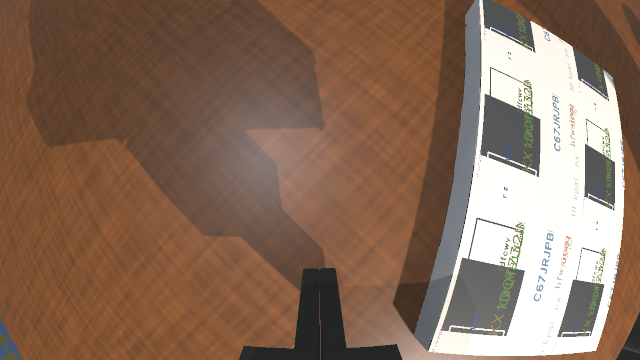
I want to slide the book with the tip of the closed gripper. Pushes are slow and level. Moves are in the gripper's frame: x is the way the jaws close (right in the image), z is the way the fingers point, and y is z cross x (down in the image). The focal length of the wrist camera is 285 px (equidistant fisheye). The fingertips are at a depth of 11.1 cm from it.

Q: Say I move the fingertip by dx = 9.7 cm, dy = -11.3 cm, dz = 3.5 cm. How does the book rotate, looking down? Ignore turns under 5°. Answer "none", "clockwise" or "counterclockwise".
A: clockwise

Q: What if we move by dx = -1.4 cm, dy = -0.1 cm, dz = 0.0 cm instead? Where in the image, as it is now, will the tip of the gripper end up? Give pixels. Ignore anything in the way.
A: [284, 282]
